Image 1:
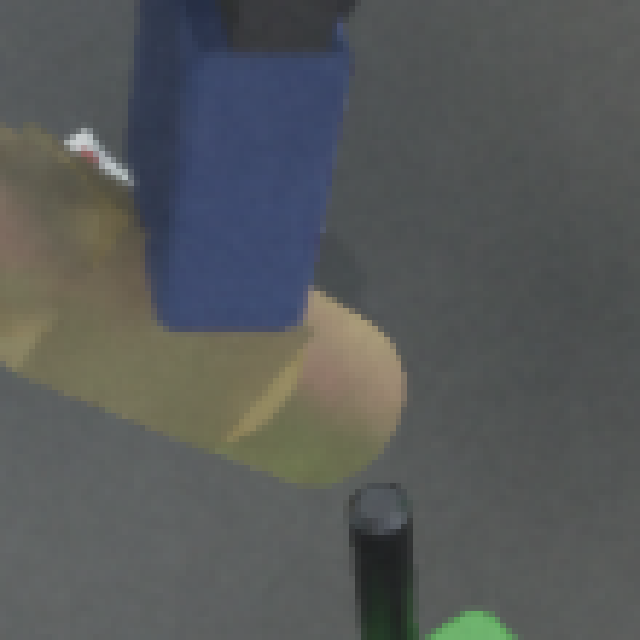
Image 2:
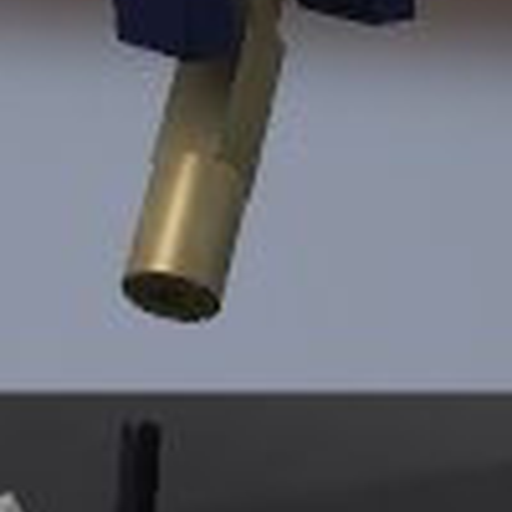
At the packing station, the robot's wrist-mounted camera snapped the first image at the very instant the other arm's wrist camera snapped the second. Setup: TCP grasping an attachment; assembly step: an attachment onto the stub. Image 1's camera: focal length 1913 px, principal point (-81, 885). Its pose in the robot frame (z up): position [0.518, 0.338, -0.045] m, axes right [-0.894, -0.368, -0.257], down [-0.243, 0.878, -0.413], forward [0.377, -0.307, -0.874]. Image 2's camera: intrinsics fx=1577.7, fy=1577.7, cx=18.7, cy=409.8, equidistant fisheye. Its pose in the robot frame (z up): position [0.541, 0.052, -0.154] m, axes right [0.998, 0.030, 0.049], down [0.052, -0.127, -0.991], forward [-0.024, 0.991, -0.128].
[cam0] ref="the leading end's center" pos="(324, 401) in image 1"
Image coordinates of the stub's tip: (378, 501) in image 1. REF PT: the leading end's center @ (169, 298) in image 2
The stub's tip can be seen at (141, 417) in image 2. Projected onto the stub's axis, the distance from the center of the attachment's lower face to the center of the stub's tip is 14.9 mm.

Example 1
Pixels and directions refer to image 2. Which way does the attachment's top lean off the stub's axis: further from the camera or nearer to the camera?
Further
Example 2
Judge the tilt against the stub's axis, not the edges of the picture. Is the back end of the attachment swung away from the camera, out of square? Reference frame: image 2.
Yes
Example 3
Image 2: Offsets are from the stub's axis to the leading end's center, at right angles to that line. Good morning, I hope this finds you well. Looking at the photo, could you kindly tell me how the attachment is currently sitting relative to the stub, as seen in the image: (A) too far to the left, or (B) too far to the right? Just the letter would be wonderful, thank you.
B
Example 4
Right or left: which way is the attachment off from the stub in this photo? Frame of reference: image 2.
It's off to the right.
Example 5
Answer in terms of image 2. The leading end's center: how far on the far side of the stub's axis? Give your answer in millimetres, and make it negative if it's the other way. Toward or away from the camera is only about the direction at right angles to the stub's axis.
2.2
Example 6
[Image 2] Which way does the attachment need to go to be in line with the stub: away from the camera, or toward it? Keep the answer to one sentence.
It needs to go toward the camera.
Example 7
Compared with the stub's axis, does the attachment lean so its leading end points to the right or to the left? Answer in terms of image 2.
Left
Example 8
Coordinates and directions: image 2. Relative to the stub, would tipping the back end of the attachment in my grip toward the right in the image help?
No
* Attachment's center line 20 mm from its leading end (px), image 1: (203, 340)
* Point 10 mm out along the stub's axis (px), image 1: (372, 426)
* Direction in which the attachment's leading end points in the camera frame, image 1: [0.58, 0.00, 0.81]
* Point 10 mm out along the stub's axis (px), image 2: (146, 338)
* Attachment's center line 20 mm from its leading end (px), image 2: (204, 165)
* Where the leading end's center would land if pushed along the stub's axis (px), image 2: (162, 416)
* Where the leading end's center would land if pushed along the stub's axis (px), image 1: (337, 516)
